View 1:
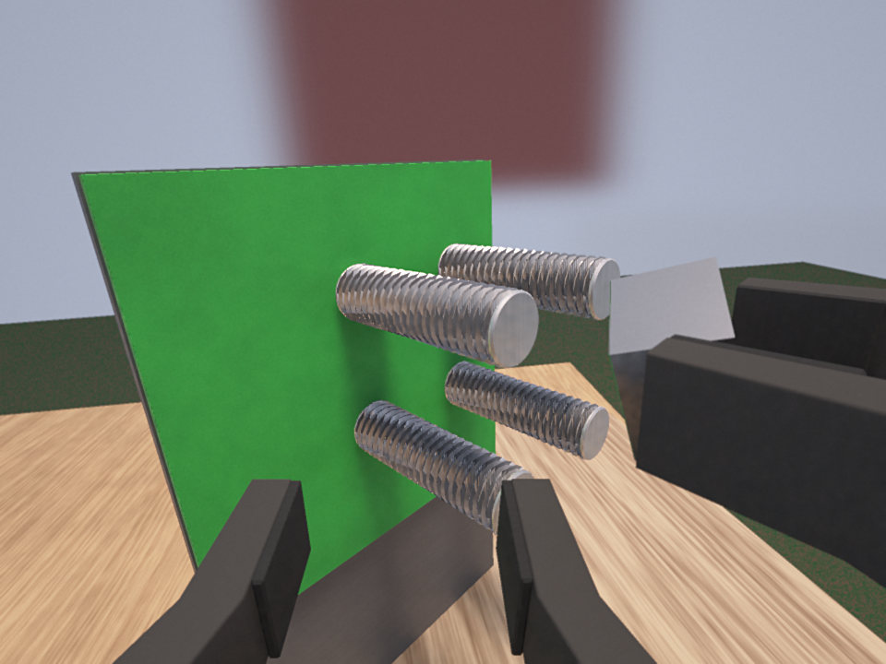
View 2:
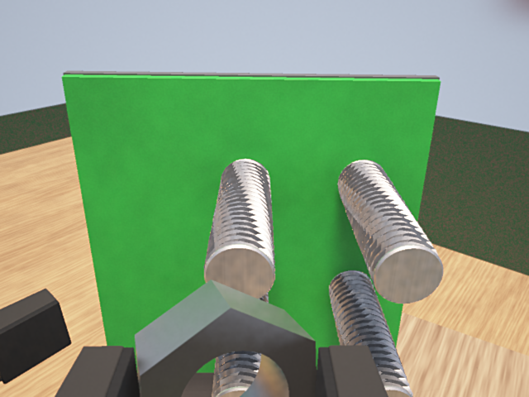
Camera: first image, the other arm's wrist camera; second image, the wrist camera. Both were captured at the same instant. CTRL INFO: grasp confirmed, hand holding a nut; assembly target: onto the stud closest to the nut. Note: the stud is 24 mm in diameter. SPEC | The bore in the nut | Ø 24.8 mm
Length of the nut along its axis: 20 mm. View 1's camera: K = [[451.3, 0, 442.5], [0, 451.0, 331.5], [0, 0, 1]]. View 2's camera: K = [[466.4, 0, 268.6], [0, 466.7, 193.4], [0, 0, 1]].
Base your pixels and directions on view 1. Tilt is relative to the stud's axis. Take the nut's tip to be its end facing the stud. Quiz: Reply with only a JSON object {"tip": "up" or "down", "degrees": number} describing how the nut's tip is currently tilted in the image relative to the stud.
{"tip": "down", "degrees": 22.7}

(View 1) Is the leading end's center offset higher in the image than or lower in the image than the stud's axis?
lower

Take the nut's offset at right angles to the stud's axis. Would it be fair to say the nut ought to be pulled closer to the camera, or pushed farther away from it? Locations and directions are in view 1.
pushed

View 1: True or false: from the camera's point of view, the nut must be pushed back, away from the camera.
True

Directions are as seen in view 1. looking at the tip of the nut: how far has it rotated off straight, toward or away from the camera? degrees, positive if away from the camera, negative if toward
-9.7°

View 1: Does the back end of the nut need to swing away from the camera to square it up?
No
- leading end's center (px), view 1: (632, 373)
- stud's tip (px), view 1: (517, 330)
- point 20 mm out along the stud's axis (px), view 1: (580, 345)
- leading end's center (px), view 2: (215, 362)
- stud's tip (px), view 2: (239, 276)
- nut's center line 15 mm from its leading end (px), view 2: (229, 392)
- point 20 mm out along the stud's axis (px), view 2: (236, 316)
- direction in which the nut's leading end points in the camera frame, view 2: [-0.32, -0.12, 0.94]
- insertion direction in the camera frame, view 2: [-0.02, -0.42, 0.91]
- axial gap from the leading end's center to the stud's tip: 36 mm
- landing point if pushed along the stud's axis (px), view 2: (224, 280)
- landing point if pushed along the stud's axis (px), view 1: (506, 340)

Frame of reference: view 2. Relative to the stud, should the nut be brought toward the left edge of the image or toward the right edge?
It should be brought toward the right edge.
